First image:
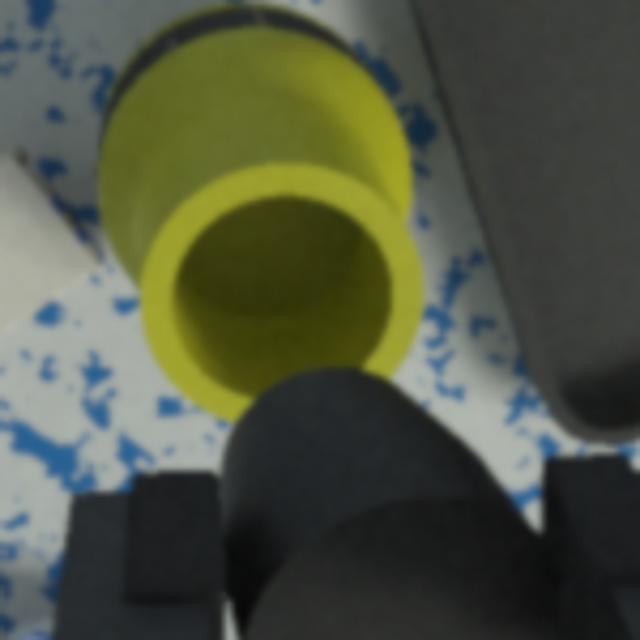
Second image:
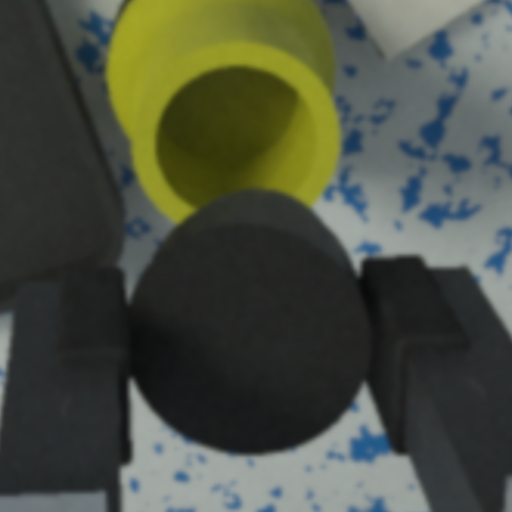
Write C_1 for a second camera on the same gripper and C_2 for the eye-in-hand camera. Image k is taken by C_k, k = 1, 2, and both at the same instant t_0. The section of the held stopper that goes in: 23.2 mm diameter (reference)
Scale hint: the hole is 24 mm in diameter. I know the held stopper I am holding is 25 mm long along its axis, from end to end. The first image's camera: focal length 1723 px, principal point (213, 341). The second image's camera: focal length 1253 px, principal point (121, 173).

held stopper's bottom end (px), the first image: (324, 459)
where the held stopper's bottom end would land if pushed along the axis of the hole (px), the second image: (236, 151)
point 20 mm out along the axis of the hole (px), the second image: (245, 191)
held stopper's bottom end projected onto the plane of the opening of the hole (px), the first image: (281, 290)
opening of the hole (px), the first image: (282, 301)
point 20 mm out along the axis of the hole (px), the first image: (301, 376)
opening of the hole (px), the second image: (235, 143)
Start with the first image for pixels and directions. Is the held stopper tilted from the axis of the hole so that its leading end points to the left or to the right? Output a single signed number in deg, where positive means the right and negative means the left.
-6
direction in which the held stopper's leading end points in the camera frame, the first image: [-0.19, -0.46, 0.87]
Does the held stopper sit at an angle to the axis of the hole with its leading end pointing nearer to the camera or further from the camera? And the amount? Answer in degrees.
nearer, 7°
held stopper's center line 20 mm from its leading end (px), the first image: (389, 598)
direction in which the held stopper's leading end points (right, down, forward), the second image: [0.16, -0.25, 0.96]
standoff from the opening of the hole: 40.4 mm
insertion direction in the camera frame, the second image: [0.02, -0.34, 0.94]
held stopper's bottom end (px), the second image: (258, 262)
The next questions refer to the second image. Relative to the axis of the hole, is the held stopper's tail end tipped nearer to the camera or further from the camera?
nearer
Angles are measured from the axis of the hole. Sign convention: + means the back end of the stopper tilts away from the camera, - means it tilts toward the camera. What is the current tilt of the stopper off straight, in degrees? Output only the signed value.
-7
